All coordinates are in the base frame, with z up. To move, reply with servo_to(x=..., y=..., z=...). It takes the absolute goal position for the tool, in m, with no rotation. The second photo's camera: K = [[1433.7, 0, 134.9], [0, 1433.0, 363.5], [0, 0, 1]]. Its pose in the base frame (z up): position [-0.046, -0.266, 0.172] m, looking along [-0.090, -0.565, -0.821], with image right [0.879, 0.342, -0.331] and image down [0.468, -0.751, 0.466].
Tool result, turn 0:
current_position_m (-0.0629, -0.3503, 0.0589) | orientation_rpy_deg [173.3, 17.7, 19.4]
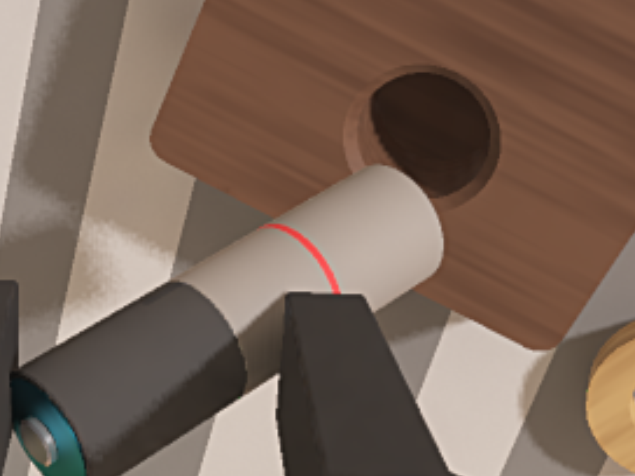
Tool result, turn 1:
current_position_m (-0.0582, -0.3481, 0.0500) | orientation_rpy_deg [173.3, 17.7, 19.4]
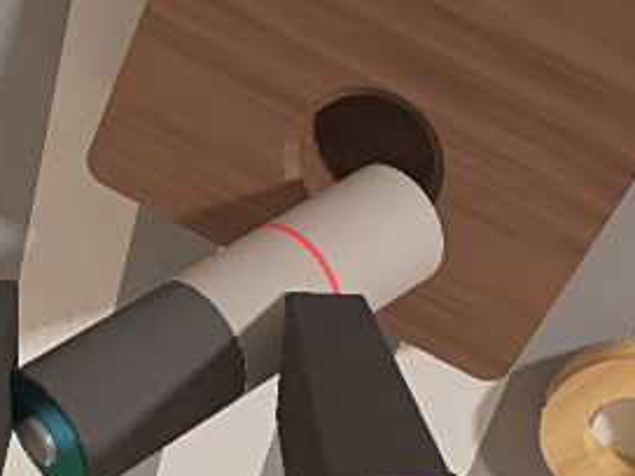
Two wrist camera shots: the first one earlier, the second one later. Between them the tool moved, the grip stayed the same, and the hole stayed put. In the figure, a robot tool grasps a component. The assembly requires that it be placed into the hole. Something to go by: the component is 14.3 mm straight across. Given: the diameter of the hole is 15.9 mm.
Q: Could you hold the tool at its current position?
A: servo_to(x=-0.0582, y=-0.3481, z=0.0500)
